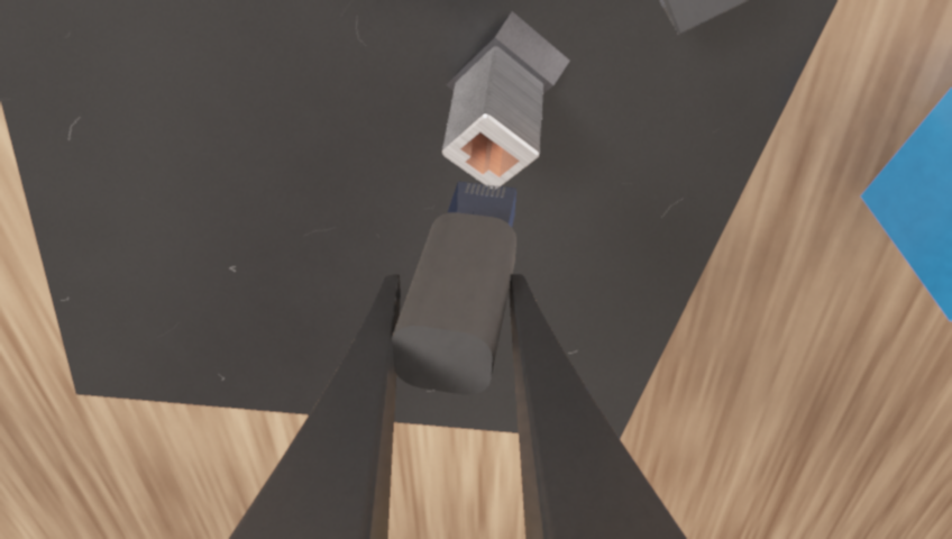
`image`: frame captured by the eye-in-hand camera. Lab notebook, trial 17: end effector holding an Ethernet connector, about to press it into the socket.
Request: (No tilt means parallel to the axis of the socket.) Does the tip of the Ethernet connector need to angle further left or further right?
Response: Further left
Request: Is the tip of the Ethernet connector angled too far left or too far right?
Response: Too far right
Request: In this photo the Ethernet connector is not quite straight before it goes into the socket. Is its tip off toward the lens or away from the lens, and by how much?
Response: Away from the lens, 9°
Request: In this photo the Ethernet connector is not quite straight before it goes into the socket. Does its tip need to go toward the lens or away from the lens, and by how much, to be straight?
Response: Toward the lens, 9°
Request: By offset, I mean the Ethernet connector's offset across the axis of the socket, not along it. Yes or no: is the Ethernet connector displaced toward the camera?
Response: Yes
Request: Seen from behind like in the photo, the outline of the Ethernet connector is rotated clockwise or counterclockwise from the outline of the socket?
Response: counterclockwise
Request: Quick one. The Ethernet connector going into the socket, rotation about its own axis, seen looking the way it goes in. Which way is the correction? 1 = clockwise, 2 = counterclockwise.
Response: 1
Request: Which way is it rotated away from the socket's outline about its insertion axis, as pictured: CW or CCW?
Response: CCW
